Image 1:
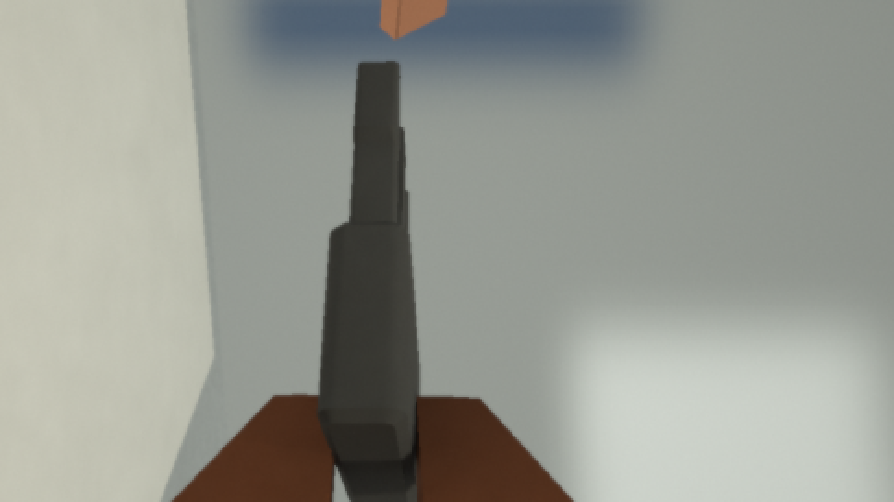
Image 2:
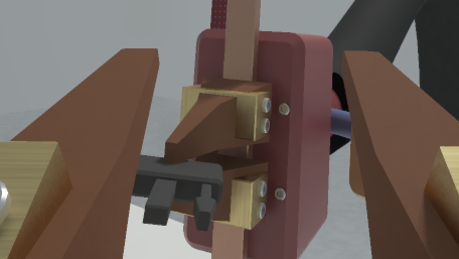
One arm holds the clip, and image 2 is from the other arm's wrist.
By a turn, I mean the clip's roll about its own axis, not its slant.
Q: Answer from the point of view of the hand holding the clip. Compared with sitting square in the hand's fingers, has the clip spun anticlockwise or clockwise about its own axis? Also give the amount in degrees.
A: Anticlockwise, 4.6°

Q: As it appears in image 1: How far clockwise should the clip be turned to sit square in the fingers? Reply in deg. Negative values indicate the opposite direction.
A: +4.6
